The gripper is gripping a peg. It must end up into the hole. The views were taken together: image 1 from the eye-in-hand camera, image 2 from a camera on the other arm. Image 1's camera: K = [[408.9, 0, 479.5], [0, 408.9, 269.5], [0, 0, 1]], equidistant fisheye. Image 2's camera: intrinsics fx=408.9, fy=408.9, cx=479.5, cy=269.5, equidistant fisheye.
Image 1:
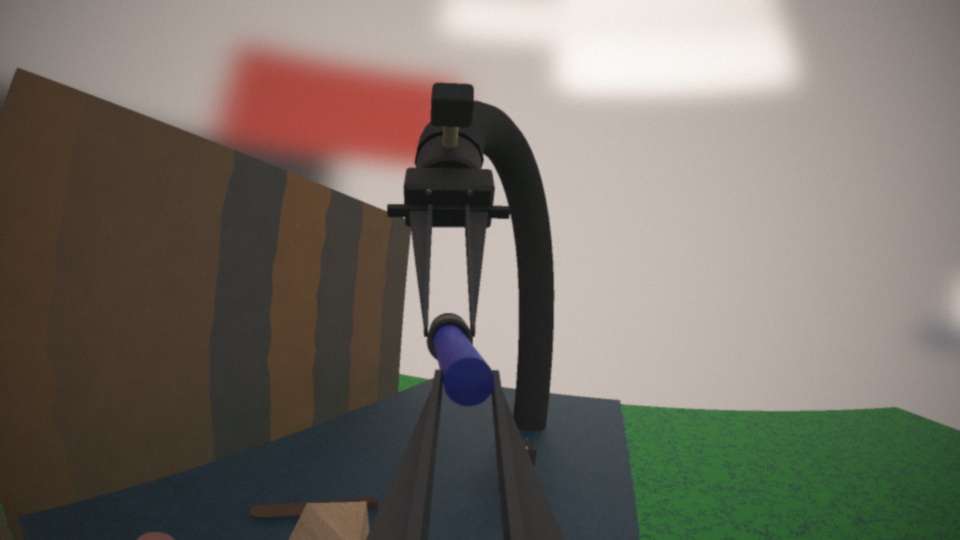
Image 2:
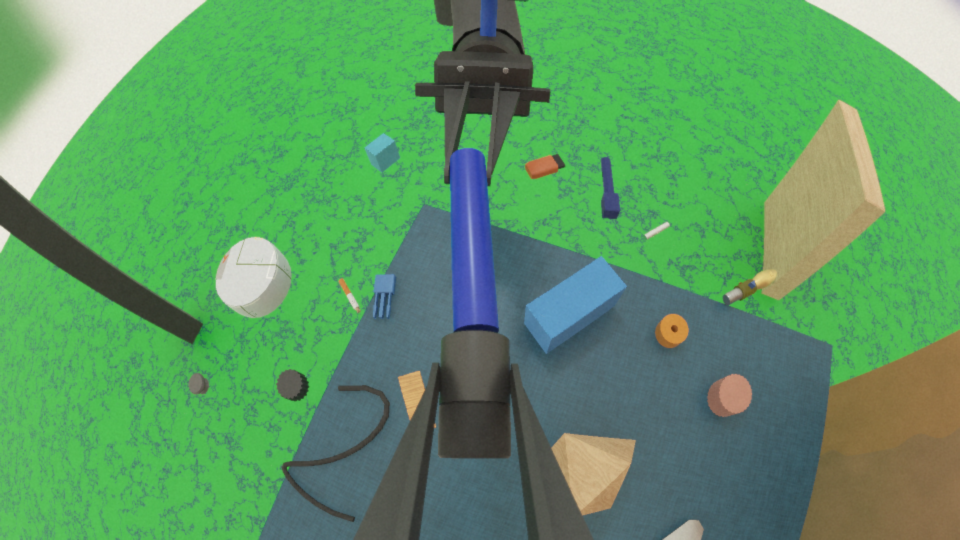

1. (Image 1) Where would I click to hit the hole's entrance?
[449, 341]
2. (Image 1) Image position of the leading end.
[449, 340]
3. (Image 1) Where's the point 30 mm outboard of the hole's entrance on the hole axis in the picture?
[451, 349]
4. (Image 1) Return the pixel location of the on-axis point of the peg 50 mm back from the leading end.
[457, 358]
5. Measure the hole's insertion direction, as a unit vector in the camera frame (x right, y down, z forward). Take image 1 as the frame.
[-0.09, 0.04, 1.00]
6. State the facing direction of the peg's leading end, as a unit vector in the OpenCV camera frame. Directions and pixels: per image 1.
[-0.15, 0.01, 0.99]
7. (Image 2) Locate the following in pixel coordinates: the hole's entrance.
[475, 340]
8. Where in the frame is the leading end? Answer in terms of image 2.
[476, 332]
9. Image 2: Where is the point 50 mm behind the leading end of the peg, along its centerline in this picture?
[470, 228]
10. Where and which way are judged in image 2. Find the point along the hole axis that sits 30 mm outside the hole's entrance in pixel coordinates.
[475, 273]
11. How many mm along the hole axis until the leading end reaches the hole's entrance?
3.4 mm
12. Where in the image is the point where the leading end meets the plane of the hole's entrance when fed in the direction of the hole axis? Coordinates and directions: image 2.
[476, 340]
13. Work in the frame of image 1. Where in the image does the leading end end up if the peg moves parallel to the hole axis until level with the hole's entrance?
[449, 340]
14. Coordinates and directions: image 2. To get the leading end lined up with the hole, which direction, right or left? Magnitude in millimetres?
Left, 0.3 mm
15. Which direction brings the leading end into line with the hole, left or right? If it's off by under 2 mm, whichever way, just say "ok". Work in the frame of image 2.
ok
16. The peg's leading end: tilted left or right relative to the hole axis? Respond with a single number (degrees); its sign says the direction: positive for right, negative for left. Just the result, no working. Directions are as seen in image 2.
3
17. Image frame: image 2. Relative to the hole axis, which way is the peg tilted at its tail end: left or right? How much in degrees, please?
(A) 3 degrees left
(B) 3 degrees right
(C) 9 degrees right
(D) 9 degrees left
A
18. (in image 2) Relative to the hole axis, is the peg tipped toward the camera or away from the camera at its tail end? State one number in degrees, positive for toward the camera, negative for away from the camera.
-1
